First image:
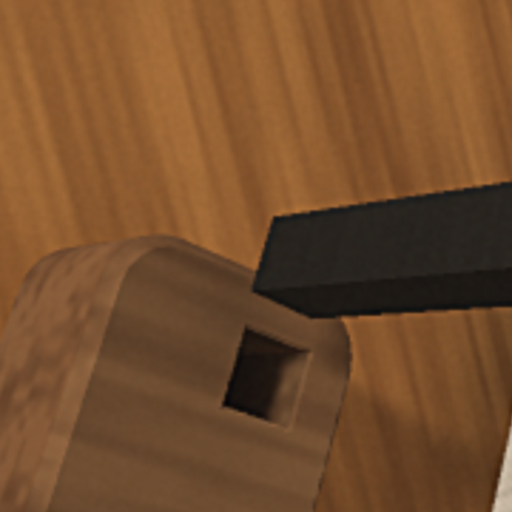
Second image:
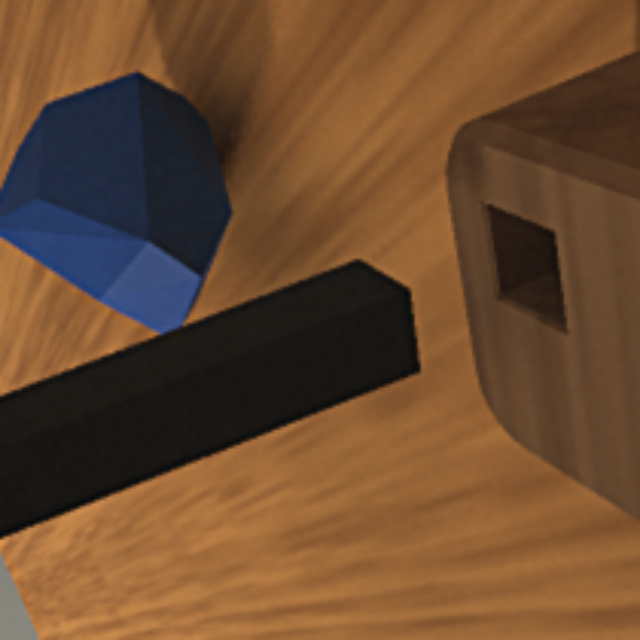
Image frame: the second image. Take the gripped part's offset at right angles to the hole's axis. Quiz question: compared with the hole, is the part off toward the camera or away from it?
Away from it
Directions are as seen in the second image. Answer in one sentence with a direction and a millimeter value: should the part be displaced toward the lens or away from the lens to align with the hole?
It should be displaced 11 mm toward the lens.
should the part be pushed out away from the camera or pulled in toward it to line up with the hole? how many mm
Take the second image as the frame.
pulled in toward the camera, 11 mm
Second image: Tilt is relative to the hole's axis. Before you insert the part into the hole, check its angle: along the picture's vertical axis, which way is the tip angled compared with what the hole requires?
Down
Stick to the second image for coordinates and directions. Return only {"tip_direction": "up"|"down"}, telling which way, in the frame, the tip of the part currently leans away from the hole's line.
{"tip_direction": "down"}
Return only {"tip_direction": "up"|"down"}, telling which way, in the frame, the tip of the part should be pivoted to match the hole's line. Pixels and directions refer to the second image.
{"tip_direction": "up"}
